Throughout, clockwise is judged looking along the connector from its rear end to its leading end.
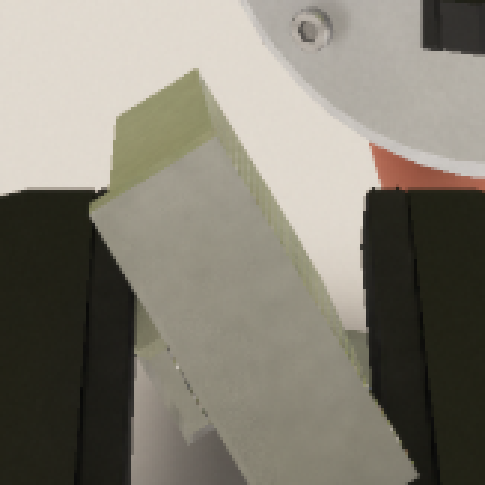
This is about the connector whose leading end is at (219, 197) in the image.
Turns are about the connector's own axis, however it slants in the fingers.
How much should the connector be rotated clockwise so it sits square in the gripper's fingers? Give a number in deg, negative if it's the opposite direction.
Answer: 31

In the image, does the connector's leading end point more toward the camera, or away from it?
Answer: away
